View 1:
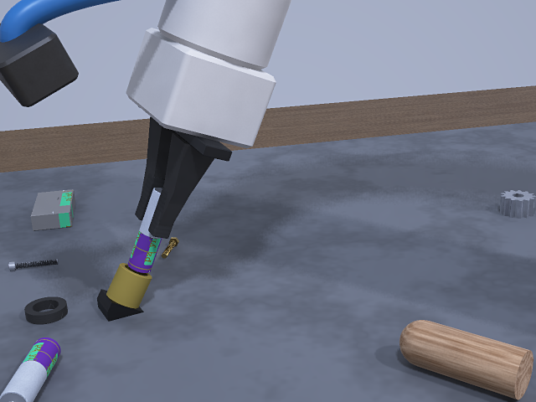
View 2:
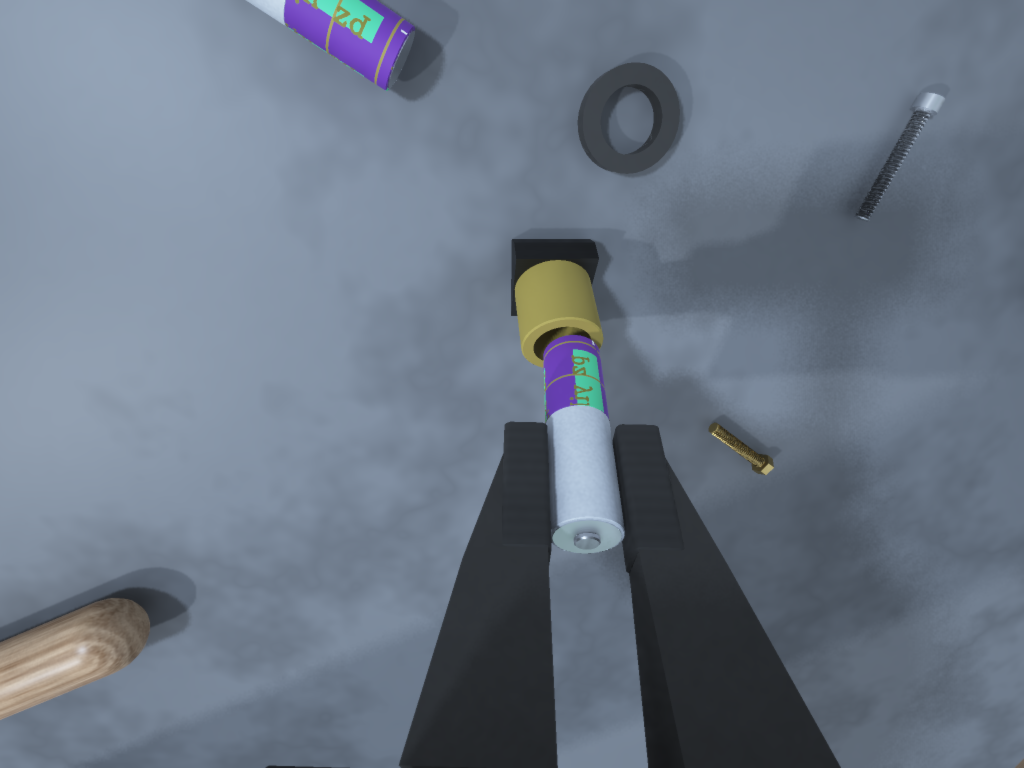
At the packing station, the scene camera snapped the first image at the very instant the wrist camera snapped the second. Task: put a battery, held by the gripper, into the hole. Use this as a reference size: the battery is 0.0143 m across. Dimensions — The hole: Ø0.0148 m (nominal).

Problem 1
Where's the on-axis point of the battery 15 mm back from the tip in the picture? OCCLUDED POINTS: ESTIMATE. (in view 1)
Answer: x=146, y=245

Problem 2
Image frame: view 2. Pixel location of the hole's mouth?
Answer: x=562, y=345

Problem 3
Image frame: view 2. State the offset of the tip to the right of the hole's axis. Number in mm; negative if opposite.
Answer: 1.8

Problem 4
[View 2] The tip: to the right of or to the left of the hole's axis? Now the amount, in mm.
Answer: 1.8 mm right

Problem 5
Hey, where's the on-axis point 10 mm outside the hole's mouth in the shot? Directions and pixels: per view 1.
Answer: x=143, y=255

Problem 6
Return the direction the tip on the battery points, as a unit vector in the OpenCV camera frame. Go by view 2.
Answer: [0.02, -0.72, 0.69]

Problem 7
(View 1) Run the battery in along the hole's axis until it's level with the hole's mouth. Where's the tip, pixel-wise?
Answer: x=138, y=270

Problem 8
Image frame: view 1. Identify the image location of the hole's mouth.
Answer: x=136, y=270

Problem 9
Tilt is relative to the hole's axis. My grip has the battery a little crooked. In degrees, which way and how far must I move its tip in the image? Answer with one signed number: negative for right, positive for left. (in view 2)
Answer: 4°

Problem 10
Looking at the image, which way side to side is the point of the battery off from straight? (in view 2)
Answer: Right

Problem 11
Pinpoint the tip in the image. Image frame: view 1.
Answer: x=139, y=268

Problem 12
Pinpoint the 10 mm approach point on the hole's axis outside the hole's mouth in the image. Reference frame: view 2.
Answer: x=568, y=378

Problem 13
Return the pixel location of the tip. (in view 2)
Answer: x=571, y=355

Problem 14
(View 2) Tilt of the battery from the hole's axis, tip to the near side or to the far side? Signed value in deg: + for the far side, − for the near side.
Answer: 11

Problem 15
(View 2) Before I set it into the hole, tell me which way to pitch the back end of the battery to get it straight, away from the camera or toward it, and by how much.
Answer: Away from the camera by 11°

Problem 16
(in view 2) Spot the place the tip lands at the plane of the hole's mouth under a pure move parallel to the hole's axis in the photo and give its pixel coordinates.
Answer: x=570, y=350

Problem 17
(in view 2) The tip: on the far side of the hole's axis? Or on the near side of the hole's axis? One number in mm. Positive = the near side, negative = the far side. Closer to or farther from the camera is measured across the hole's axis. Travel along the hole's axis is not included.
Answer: -2.7

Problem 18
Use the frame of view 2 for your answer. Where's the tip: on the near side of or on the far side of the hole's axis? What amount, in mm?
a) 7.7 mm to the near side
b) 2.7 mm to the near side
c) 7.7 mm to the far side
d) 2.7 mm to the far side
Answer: d

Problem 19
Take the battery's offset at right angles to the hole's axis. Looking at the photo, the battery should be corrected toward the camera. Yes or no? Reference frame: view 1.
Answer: Yes

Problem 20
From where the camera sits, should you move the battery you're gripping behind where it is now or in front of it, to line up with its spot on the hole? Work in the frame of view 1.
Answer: In front
